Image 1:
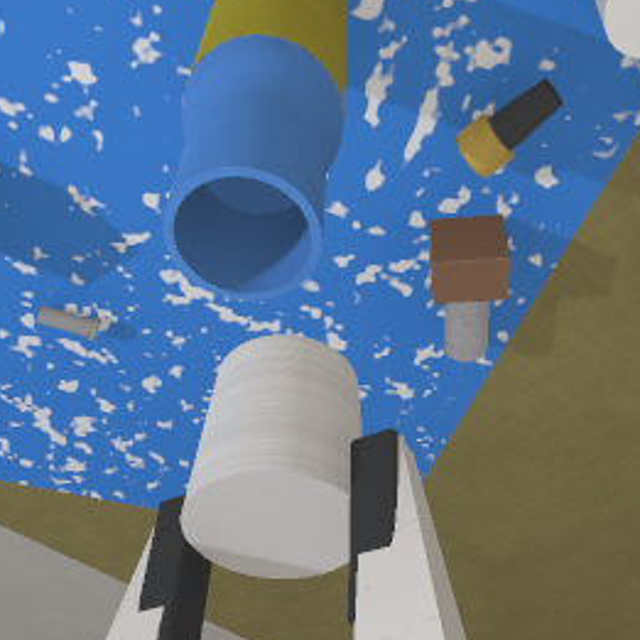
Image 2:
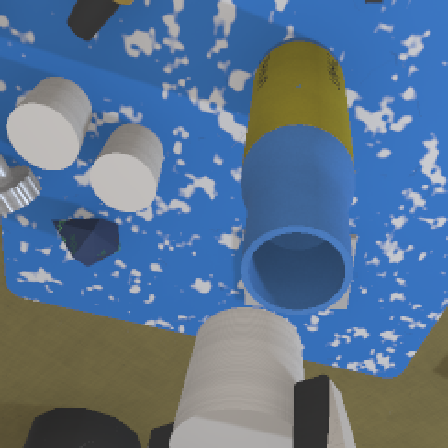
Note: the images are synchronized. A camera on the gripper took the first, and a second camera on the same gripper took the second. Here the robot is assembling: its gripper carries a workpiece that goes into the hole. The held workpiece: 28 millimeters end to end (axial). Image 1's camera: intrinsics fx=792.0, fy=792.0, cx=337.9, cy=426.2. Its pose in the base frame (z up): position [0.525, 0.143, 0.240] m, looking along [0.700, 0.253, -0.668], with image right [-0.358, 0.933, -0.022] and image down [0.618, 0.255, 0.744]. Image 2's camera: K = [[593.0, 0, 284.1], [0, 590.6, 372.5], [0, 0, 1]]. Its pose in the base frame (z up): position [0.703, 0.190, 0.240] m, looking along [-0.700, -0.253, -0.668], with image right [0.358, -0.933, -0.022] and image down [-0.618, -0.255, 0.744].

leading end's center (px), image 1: (287, 387)

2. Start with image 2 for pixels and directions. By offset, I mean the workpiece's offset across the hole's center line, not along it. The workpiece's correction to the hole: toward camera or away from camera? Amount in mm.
Away from camera, 5.2 mm.
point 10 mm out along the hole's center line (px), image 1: (236, 272)
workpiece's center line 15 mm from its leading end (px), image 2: (244, 399)
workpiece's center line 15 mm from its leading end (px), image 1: (281, 459)
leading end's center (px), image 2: (248, 346)
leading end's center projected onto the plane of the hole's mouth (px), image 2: (256, 255)
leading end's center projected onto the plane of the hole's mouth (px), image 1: (299, 265)
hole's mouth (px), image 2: (296, 273)
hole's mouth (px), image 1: (242, 238)

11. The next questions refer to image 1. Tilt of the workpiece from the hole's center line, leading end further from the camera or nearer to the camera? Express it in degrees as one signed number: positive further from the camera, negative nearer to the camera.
0
